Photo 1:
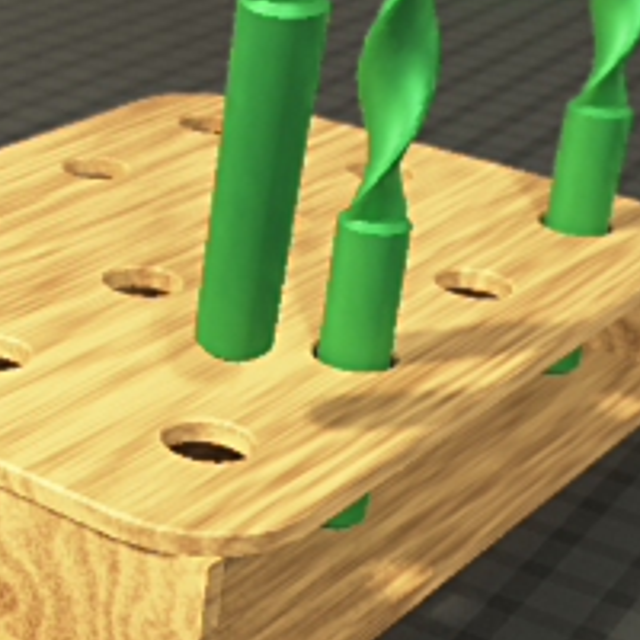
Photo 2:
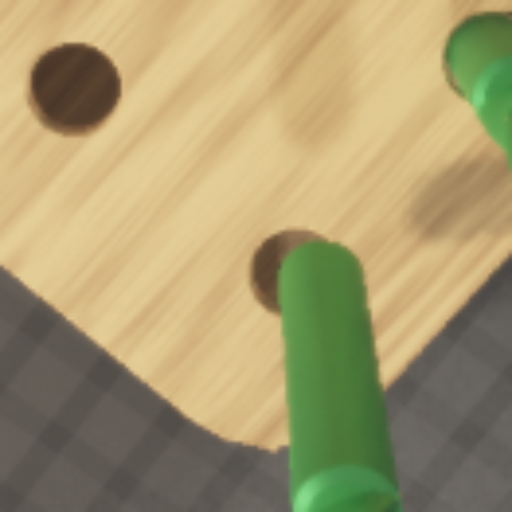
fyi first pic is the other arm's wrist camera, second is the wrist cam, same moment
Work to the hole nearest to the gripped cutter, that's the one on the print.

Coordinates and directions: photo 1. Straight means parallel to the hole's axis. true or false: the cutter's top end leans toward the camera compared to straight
true
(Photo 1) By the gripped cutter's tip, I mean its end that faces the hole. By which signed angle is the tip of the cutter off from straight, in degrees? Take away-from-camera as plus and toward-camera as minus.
+8°
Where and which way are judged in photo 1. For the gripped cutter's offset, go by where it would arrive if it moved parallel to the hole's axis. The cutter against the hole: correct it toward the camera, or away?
toward the camera
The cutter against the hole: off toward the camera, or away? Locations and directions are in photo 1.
away
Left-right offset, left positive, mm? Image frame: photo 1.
-1.3 mm
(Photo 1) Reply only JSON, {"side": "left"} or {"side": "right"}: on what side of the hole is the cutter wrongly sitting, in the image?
{"side": "right"}
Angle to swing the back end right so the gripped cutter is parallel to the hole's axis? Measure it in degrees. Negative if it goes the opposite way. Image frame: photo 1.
-1
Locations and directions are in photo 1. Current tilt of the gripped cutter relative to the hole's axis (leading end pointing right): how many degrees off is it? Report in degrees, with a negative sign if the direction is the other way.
-1
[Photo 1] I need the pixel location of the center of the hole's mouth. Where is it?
(208, 439)
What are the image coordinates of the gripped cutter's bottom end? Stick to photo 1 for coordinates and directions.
(232, 344)
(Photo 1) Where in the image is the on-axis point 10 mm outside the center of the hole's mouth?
(218, 351)
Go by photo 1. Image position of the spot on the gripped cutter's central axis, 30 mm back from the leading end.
(273, 72)
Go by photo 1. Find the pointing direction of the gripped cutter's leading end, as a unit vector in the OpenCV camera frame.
[-0.02, 0.82, 0.57]
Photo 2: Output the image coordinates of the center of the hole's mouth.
(297, 273)
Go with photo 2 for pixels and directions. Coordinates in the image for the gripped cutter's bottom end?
(321, 274)
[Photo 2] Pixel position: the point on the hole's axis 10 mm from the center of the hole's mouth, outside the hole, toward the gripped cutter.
(301, 309)
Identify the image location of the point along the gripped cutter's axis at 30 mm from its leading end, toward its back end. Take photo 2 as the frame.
(341, 457)
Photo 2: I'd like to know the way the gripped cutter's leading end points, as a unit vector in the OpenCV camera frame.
[0.00, -0.28, 0.96]
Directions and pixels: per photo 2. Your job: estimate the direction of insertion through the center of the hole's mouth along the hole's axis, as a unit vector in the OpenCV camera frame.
[0.00, -0.14, 0.99]
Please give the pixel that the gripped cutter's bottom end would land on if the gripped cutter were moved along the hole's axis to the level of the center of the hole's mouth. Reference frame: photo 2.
(316, 242)
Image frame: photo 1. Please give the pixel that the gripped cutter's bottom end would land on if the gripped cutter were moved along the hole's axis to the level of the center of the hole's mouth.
(223, 425)
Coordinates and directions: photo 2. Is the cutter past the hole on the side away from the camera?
No
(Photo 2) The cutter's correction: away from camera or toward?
Away from the camera.
